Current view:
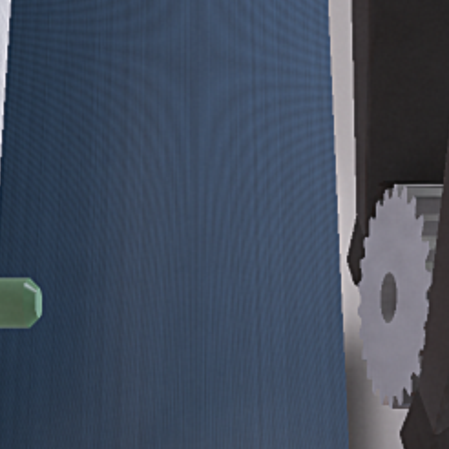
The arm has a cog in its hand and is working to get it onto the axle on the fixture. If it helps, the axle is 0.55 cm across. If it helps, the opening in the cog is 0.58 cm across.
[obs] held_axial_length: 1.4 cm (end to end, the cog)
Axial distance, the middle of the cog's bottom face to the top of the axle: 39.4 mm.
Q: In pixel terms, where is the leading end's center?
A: (388, 297)
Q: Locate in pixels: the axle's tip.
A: (38, 303)
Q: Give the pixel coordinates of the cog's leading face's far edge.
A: (360, 298)
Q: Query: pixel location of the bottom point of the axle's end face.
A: (39, 317)
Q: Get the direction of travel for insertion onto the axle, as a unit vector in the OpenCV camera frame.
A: [-1.00, 0.00, -0.03]
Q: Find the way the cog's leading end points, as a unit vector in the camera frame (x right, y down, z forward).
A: [-1.00, 0.00, -0.03]
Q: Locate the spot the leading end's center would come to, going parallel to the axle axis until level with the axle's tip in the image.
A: (40, 295)
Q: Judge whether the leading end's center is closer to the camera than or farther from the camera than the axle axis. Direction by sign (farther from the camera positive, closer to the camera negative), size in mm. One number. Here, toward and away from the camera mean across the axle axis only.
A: 0.8
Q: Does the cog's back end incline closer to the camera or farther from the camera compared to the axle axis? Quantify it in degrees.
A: 0.0 deg
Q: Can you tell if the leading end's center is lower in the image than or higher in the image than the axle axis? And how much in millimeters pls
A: higher, 0.8 mm
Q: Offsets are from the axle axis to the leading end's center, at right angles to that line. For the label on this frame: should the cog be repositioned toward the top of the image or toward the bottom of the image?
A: Bottom
